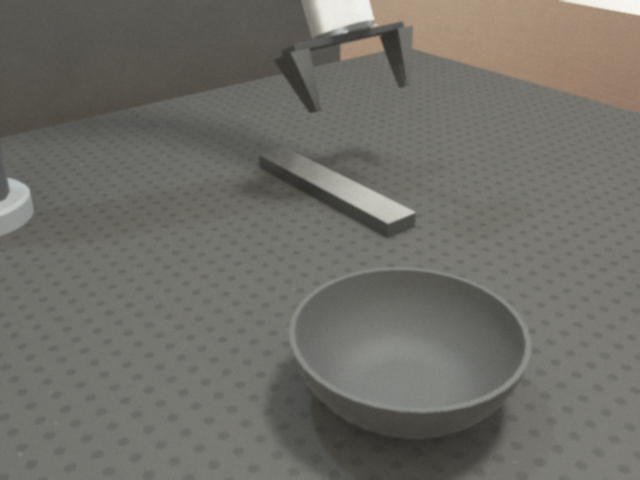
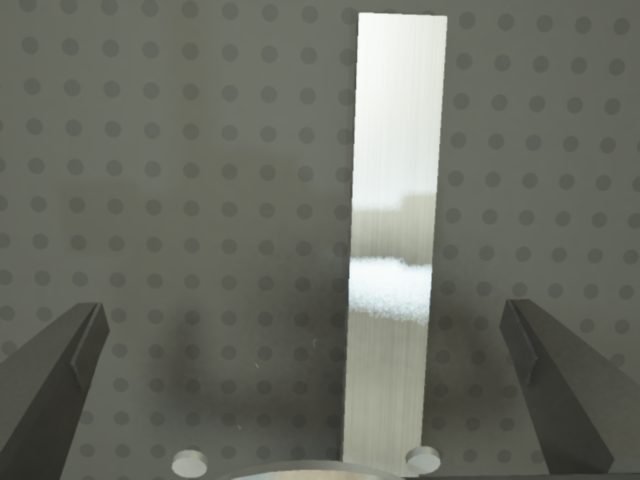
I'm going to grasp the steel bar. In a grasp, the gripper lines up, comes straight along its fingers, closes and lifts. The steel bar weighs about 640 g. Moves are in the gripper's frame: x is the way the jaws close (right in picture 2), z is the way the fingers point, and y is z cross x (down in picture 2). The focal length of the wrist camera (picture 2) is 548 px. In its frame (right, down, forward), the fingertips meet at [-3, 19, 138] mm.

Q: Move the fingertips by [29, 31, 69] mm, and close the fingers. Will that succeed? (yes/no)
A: yes

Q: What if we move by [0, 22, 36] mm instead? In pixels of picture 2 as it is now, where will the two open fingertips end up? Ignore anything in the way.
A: [152, 290] and [457, 288]

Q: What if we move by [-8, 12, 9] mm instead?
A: [96, 325] and [455, 322]
